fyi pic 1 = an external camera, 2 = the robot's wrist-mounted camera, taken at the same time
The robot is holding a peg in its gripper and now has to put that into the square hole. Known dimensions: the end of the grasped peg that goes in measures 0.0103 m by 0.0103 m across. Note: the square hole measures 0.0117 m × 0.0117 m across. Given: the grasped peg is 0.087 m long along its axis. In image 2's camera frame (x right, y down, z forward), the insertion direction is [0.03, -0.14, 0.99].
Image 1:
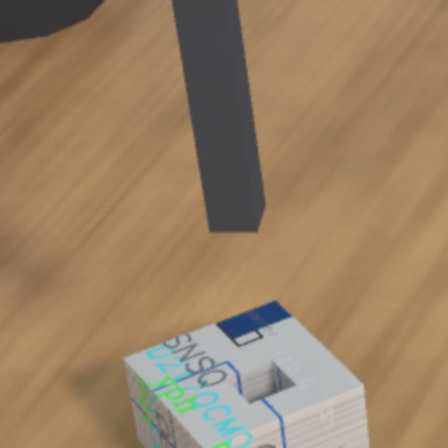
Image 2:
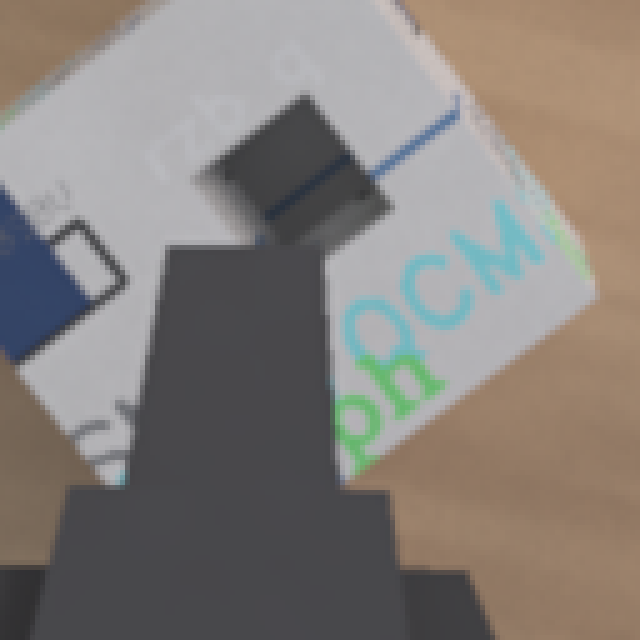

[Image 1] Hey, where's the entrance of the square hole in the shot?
x=260, y=381

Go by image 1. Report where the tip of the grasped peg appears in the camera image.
x=237, y=218

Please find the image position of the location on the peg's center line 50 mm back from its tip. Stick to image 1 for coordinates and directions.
x=205, y=4

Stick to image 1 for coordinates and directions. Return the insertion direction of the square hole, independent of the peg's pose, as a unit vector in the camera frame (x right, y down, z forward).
[0.06, 0.79, 0.61]

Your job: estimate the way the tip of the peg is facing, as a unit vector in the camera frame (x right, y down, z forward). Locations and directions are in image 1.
[0.07, 0.77, 0.64]

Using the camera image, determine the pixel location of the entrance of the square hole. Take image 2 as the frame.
x=292, y=193

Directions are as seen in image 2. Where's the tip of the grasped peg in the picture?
x=244, y=322

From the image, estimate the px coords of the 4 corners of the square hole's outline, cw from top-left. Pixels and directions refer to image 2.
x=189, y=179, x=306, y=91, x=395, y=208, x=278, y=294

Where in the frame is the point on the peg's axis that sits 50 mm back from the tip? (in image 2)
x=231, y=564

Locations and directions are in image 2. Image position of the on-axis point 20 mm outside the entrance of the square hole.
x=283, y=244

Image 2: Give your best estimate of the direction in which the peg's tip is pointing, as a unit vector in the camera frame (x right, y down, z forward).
[0.00, -0.15, 0.99]

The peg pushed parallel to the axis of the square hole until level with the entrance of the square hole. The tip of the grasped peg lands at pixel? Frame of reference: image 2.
x=270, y=203

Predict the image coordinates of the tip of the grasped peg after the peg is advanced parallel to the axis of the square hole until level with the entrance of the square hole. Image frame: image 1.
x=258, y=376

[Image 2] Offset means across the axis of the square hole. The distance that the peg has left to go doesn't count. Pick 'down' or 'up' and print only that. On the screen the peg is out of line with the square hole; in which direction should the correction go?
up

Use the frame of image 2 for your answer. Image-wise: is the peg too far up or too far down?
Too far down

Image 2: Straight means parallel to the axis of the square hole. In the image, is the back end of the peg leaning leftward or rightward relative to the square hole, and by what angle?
Rightward, 2°

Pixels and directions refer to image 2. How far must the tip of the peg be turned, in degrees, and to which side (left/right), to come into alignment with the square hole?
2 degrees, right

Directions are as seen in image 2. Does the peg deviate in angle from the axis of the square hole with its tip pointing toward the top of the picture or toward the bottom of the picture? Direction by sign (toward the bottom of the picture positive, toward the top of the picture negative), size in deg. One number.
-1

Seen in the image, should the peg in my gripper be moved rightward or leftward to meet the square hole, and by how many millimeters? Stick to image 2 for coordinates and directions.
Rightward, 1.7 mm

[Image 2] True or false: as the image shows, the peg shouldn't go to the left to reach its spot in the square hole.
True
